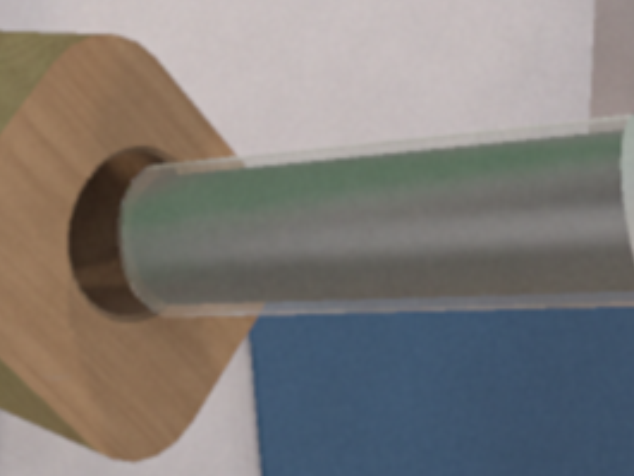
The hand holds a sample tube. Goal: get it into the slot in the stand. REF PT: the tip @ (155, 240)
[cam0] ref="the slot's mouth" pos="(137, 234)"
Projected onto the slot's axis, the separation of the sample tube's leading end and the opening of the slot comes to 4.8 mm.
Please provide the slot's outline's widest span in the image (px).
165 px

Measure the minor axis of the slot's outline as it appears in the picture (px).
124 px

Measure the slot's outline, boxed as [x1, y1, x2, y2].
[72, 152, 198, 317]

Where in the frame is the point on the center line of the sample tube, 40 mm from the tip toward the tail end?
(564, 214)

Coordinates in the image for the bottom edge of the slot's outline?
(120, 316)

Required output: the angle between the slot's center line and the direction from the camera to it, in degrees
41.3°

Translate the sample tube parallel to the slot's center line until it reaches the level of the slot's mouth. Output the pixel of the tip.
(125, 234)

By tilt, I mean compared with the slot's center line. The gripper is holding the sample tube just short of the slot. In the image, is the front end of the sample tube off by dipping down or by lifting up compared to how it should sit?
down

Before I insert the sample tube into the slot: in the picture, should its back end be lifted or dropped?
Dropped

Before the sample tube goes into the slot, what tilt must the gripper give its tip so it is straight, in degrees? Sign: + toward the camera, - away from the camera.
-15.1°

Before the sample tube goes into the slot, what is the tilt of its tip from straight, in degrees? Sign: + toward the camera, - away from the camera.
+15.1°

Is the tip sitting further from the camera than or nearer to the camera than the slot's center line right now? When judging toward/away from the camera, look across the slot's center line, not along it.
Nearer

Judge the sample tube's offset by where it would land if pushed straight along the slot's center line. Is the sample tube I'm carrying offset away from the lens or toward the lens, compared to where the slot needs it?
It's offset toward the lens.
